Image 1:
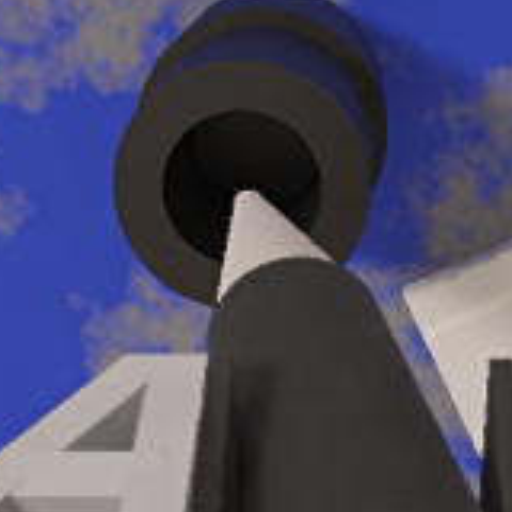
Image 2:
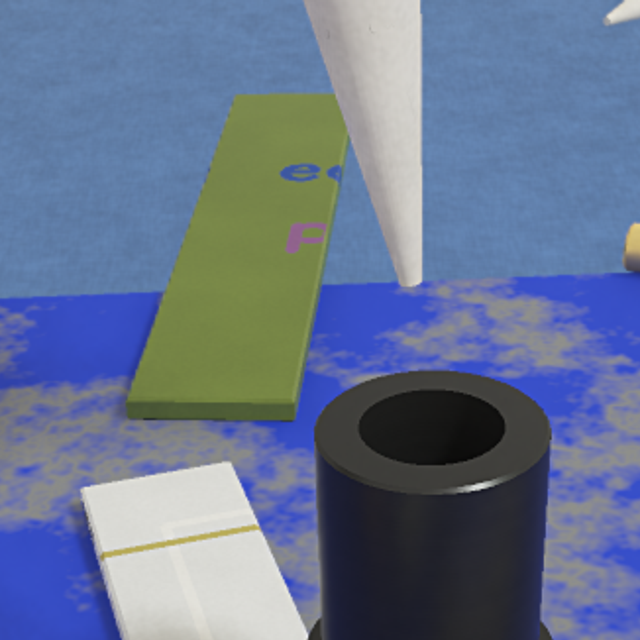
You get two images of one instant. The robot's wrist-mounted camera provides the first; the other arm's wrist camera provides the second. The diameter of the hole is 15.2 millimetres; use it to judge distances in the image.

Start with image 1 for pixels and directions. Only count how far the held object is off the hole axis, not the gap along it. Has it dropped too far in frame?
No
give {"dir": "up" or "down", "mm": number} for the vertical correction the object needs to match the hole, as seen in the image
{"dir": "down", "mm": 3}
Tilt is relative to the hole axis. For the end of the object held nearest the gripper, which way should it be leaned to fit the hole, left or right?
left
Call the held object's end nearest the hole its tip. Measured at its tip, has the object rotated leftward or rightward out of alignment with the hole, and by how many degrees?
Leftward, 10°
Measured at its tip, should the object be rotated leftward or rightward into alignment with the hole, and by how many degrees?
Rightward, 10°
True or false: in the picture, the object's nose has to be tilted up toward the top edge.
False
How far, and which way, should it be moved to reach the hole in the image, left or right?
2 mm left
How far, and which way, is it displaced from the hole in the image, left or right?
2 mm right
